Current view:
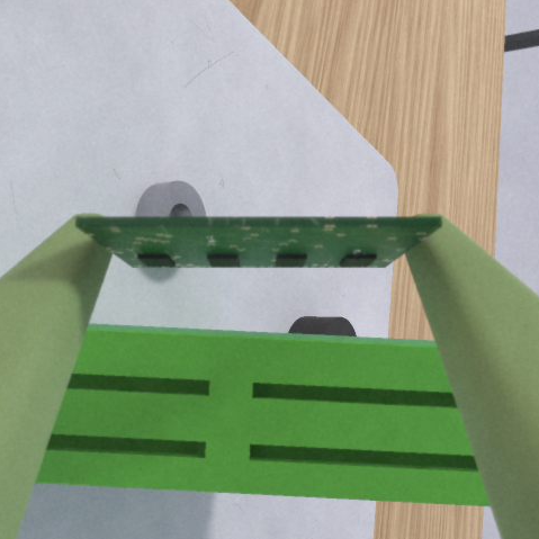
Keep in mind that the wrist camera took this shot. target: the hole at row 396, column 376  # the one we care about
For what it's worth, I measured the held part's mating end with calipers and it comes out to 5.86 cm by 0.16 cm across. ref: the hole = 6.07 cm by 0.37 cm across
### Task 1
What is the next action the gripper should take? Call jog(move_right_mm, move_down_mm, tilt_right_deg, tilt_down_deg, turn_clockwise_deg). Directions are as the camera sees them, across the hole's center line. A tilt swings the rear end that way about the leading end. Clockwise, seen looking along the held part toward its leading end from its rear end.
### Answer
jog(28.8, 30.2, 0, 0, 3)
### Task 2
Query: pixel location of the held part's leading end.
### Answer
(258, 264)
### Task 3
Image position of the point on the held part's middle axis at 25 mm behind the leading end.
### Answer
(258, 249)
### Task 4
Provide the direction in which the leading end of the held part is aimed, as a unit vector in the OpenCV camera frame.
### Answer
[0.00, 0.25, 0.97]
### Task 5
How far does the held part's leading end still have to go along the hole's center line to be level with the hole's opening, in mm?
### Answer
Can't tell exactly when looking along the axis: roughly 8 to 28 mm. A side view would help.
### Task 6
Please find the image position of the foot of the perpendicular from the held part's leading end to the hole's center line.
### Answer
(387, 400)
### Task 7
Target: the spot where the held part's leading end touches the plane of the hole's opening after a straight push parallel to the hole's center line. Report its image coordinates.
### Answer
(258, 272)
